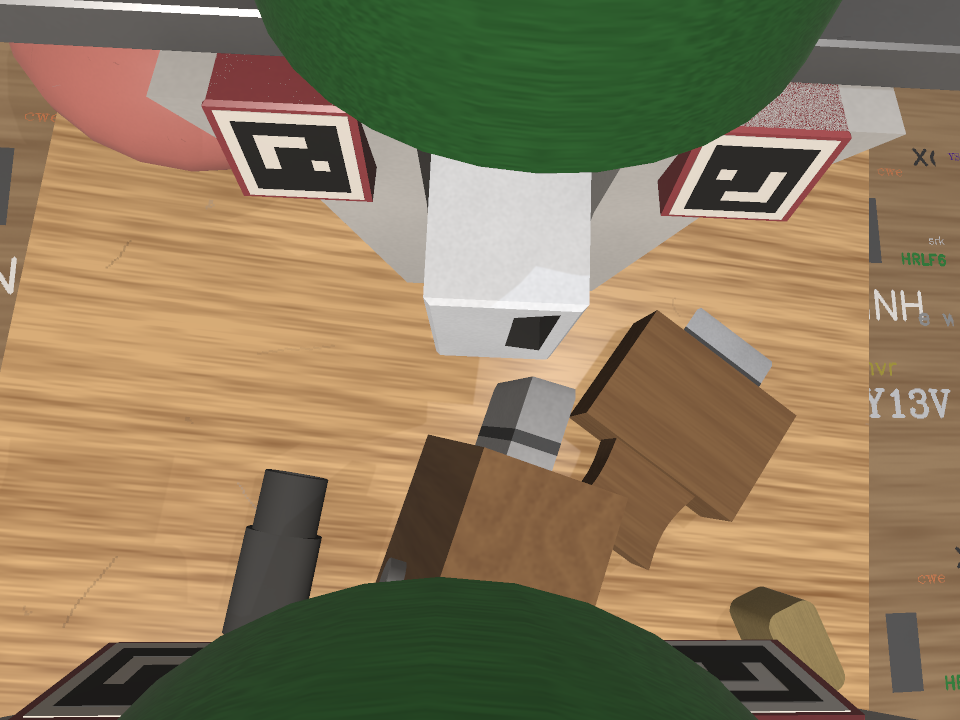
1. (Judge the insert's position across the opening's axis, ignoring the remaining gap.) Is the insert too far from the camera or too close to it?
Too close to the camera, by 4 mm.
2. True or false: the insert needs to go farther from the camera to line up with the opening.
True
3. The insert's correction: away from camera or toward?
Away from the camera.
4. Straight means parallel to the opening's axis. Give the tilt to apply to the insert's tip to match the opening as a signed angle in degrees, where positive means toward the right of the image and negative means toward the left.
-17°
